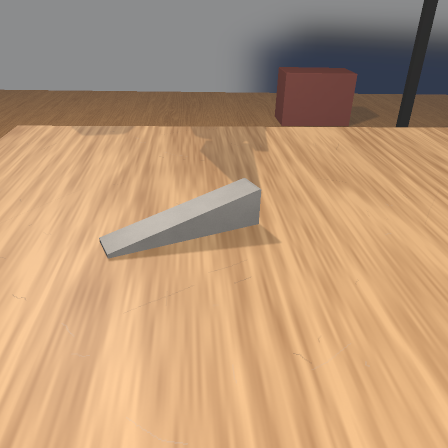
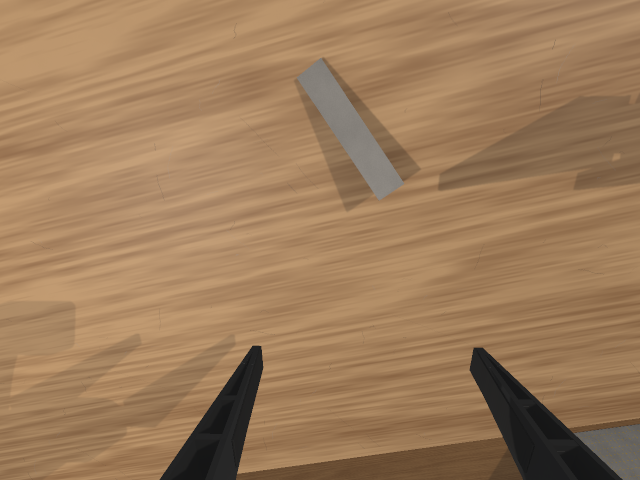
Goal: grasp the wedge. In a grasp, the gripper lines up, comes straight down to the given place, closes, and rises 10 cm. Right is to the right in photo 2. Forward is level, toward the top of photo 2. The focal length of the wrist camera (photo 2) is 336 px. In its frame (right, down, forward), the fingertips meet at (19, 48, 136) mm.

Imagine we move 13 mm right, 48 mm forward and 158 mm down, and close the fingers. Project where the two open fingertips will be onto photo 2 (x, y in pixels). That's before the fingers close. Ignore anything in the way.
(311, 172) and (418, 171)

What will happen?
It's held firmly, and lifts cleanly.
